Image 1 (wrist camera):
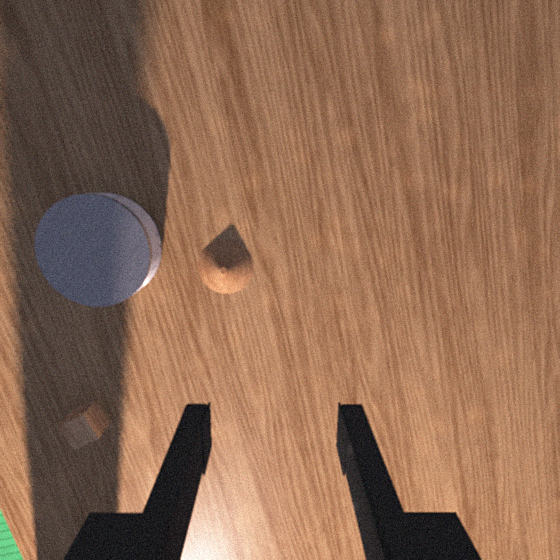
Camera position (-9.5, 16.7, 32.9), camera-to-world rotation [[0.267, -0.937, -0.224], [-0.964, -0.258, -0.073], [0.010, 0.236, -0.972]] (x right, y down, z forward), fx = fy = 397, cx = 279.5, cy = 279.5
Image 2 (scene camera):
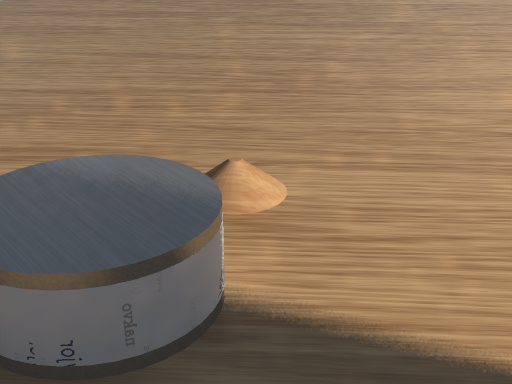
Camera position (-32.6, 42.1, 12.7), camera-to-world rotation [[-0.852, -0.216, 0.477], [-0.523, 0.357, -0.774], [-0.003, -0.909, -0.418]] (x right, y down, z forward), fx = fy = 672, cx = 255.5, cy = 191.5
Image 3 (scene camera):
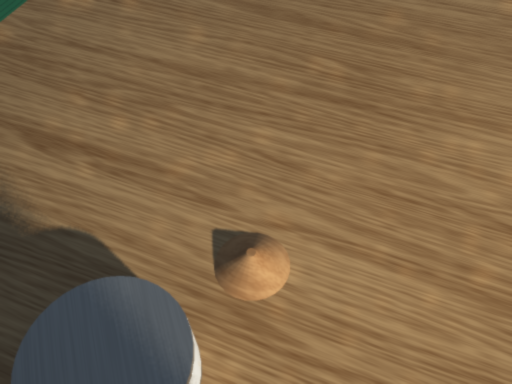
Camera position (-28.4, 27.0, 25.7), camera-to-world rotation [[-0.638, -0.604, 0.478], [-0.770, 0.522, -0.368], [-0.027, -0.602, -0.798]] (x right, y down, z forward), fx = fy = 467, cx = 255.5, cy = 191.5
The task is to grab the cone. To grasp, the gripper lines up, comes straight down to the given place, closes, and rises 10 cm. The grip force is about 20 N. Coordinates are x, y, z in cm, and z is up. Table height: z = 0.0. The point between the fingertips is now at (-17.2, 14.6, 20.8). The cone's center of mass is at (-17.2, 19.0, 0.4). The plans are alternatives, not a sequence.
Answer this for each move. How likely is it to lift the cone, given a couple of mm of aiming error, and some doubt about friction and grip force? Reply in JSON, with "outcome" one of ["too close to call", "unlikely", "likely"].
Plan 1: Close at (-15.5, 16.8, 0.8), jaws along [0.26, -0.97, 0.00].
{"outcome": "unlikely"}
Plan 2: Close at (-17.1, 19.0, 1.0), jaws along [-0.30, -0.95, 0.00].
{"outcome": "unlikely"}
